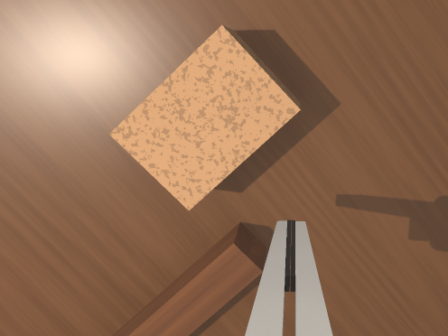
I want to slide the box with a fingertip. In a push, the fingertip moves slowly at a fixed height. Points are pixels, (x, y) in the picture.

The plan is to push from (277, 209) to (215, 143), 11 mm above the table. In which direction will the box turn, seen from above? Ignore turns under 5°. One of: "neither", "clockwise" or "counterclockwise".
clockwise
